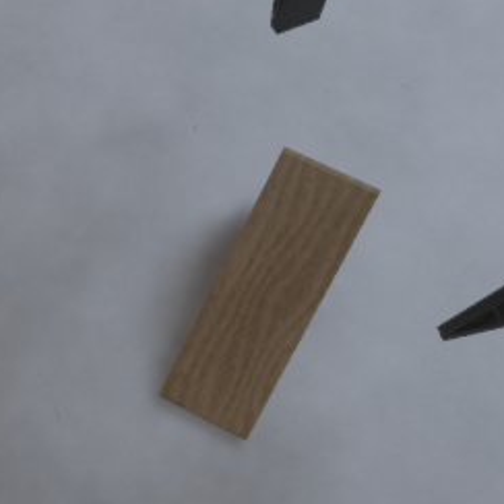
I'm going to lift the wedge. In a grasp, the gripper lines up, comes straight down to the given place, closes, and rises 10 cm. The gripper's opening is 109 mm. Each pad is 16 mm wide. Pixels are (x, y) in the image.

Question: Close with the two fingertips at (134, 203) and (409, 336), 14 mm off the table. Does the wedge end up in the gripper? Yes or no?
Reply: Yes
